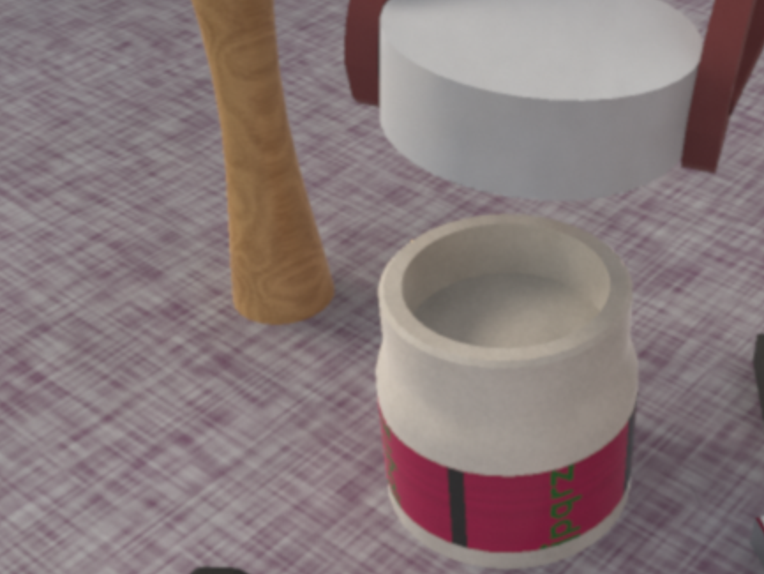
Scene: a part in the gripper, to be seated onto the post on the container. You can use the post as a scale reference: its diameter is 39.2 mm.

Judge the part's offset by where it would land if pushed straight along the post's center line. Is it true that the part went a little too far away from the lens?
Yes
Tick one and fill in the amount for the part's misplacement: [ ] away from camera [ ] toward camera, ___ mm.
Away from camera, 3 mm
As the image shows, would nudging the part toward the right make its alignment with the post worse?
Yes
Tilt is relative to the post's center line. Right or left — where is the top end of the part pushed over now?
It is pushed over to the right.
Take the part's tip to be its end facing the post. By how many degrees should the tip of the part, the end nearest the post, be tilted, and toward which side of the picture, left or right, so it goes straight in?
5° to the right
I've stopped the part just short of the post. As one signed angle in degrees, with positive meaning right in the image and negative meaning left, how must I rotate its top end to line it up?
-5°
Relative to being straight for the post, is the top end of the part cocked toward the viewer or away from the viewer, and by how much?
Away from the viewer, 2°
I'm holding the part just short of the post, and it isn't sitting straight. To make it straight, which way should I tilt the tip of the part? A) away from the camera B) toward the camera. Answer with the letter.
A
